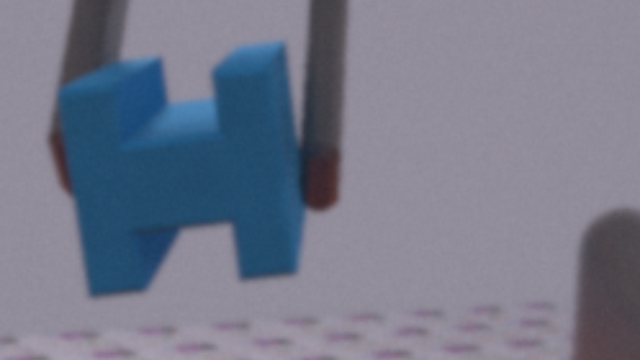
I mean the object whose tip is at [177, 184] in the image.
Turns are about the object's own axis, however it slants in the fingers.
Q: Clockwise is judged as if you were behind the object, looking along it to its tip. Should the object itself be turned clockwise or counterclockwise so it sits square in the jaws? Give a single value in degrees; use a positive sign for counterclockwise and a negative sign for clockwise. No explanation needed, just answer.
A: 10
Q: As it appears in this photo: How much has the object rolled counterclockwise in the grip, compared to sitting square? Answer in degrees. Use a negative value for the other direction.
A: 10
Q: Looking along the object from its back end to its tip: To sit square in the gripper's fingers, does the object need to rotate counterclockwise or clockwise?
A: Counterclockwise
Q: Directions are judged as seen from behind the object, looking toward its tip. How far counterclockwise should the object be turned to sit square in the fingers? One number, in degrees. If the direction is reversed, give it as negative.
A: 10
